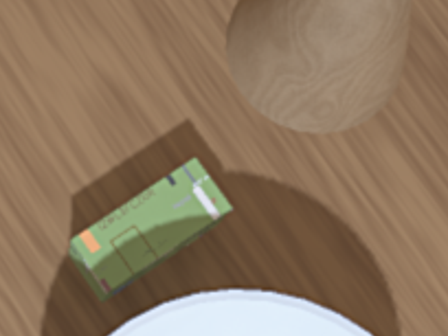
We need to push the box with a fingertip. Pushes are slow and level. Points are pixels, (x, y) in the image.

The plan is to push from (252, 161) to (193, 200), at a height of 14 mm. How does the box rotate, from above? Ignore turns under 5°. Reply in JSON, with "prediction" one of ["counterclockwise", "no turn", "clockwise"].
{"prediction": "no turn"}
